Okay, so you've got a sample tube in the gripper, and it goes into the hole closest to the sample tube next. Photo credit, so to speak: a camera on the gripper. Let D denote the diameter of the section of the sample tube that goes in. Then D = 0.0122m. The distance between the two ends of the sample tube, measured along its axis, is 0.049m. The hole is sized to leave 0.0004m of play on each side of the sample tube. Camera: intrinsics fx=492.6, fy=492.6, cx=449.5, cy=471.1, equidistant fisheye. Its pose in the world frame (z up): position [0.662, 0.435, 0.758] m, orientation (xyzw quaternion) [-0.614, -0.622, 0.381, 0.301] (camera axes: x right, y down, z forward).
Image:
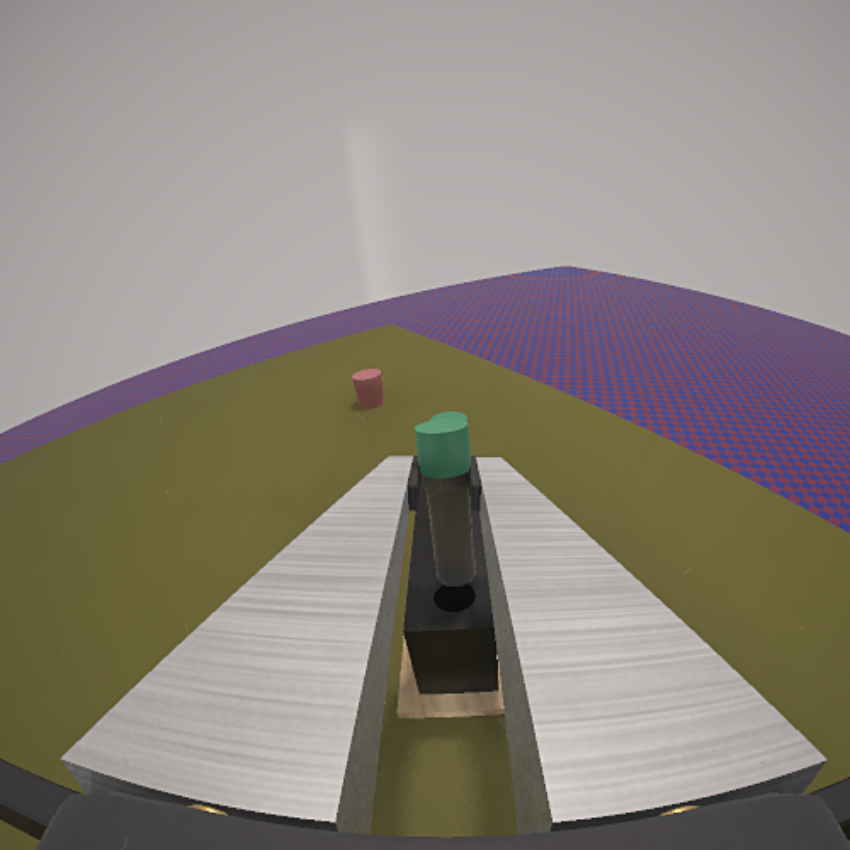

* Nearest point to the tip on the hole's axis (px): (453, 590)
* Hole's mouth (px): (454, 596)
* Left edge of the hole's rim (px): (433, 599)
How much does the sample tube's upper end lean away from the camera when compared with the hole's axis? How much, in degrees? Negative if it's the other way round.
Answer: 11.7
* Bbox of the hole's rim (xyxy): [433, 581, 475, 612]
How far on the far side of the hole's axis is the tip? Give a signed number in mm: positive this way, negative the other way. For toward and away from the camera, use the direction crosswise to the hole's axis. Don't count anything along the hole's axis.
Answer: 6
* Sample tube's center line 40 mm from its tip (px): (444, 455)
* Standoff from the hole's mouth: 3 mm
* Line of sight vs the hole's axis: 43.6°
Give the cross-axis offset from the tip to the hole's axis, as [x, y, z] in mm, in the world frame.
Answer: [5.8, -0.5, 0.0]
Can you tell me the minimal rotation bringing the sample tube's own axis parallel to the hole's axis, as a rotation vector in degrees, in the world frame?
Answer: [-1, 12, 0]
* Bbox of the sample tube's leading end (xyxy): [438, 567, 474, 586]
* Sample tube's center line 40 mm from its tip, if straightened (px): (443, 468)
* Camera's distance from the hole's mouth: 15.3 cm
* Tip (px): (456, 576)
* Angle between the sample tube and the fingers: 90.1°
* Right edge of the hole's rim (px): (475, 593)
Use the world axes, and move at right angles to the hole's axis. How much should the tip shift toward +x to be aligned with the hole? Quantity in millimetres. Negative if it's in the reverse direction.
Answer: 6
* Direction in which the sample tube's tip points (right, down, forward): [0.09, 0.93, 0.34]
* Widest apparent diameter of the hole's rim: 42 px
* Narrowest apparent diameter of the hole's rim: 30 px
